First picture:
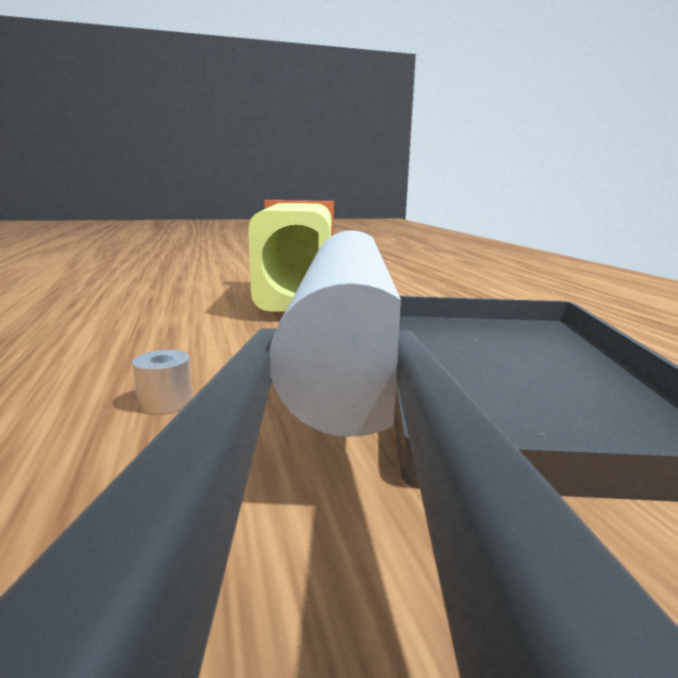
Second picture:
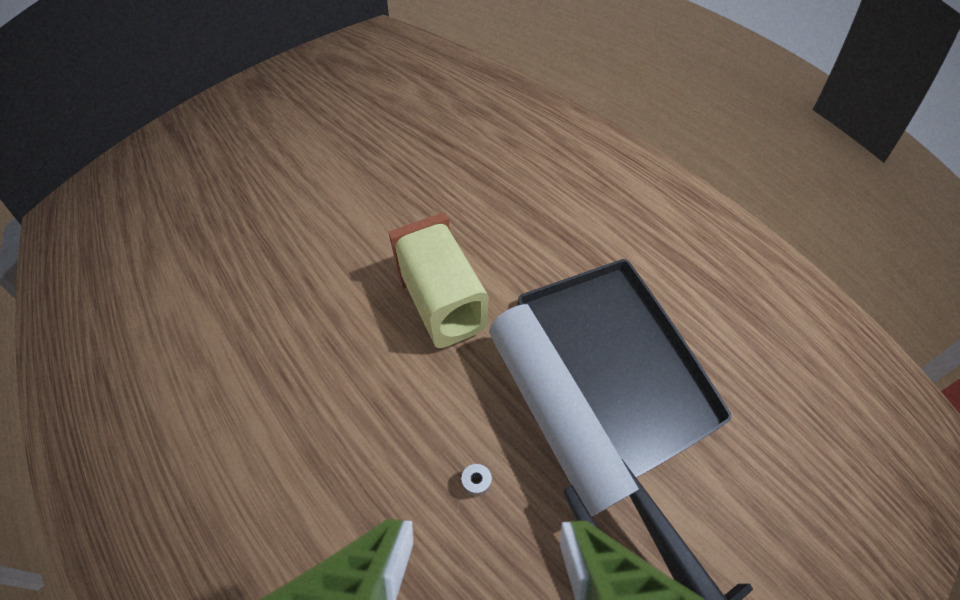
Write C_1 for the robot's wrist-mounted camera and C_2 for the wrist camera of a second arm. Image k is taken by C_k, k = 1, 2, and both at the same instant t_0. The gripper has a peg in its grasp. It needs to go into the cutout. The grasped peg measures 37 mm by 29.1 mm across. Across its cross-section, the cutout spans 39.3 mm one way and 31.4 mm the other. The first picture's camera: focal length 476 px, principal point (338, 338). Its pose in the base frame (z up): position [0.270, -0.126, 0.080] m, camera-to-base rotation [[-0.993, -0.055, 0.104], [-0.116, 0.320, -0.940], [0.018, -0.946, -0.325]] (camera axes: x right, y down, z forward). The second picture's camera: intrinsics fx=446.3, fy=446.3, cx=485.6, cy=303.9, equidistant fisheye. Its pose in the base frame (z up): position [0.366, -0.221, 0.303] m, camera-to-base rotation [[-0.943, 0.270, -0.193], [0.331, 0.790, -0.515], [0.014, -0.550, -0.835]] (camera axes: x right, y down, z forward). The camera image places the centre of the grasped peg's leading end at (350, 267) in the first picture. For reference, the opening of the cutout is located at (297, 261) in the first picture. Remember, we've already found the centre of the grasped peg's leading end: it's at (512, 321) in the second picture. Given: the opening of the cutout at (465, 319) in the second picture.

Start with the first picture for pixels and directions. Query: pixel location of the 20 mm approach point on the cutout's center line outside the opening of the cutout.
(293, 268)
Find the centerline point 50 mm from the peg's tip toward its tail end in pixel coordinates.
(350, 286)
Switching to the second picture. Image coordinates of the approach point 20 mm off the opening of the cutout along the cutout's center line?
(478, 341)
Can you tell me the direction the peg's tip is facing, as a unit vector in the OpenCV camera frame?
[-0.42, -0.75, 0.52]
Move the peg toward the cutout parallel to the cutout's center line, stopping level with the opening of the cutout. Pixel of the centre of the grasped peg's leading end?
(502, 304)
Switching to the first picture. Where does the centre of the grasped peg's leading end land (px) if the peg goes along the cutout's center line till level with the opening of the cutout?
(350, 262)
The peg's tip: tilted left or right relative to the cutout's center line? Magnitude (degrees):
Right, 1.5 degrees
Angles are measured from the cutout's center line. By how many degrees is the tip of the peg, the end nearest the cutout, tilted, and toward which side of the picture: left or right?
1.5° to the right
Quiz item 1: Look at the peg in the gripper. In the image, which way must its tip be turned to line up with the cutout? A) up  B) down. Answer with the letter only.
A
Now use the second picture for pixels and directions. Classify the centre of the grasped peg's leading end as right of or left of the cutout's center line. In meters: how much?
Right, 0.028 m
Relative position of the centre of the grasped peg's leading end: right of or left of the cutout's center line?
Right
